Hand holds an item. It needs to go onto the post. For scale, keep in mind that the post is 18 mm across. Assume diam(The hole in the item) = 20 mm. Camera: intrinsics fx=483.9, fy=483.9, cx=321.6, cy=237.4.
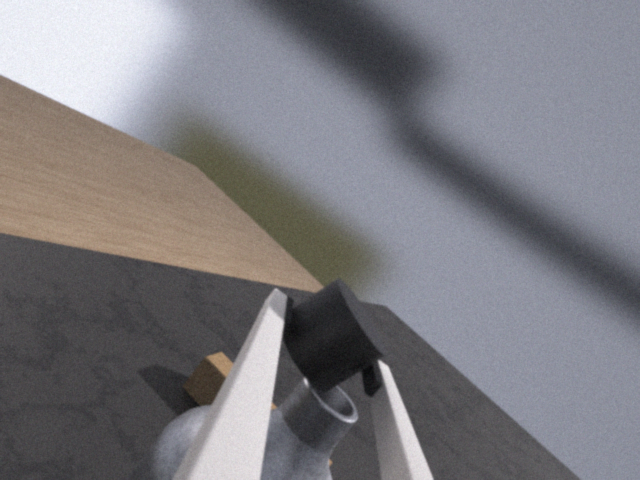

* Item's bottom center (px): (303, 352)
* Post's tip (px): (332, 395)
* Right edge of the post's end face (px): (357, 418)
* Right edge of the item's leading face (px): (327, 391)
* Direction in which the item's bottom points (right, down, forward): [-0.83, 0.55, 0.13]
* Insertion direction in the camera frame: [-0.60, 0.79, 0.13]
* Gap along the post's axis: 6.2 mm

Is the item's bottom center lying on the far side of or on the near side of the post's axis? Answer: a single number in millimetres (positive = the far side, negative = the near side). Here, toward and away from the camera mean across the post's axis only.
-6.1

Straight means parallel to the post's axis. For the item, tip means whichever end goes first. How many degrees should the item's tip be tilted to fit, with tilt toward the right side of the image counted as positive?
19°

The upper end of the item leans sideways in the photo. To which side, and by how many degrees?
Right, 19°
